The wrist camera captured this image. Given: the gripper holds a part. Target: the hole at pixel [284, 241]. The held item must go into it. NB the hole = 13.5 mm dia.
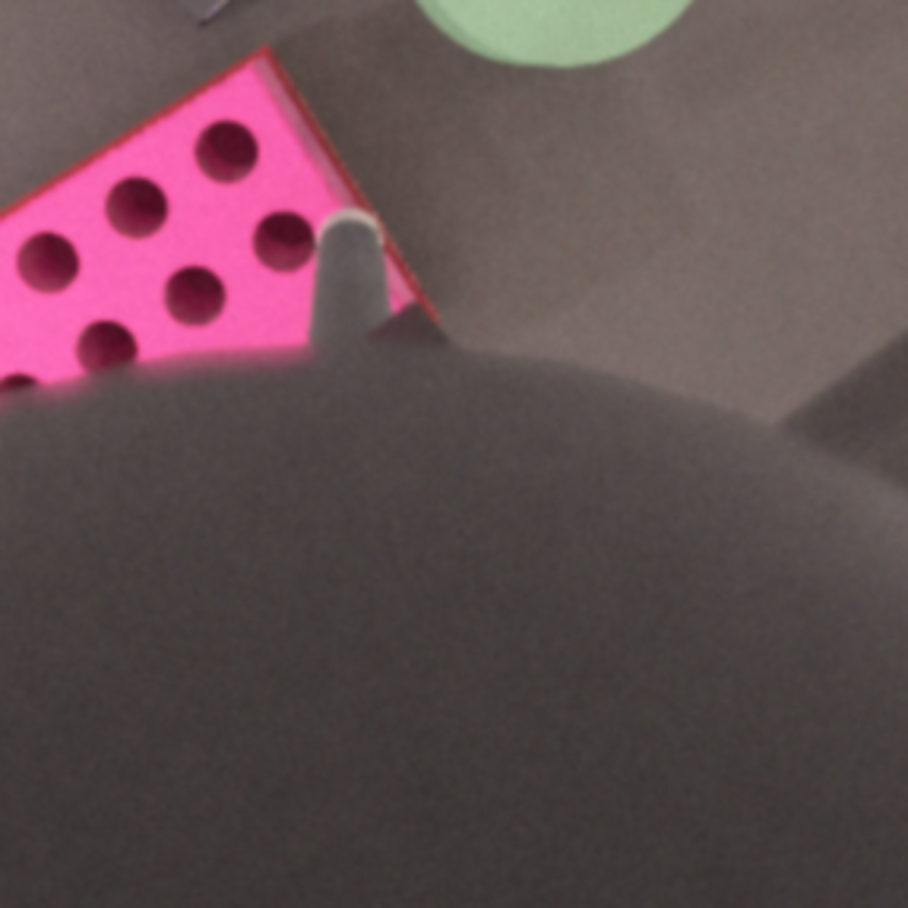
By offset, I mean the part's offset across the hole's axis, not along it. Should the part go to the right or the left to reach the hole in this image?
The left
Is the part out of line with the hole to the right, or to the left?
right
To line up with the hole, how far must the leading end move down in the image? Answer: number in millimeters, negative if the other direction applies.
2
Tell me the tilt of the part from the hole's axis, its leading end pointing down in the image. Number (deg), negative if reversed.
0
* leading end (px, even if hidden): (349, 238)
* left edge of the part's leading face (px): (322, 238)
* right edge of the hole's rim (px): (316, 241)
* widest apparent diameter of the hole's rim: 65 px
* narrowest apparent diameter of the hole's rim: 63 px
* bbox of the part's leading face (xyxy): [322, 212, 375, 264]
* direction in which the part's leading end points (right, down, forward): [0.00, -0.15, 0.99]
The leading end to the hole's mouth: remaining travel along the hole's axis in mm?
Hard to tell when looking along the axis: about 0 to 19 mm. A look from the side would settle it.
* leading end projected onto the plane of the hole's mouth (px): (349, 230)
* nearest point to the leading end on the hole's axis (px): (281, 250)
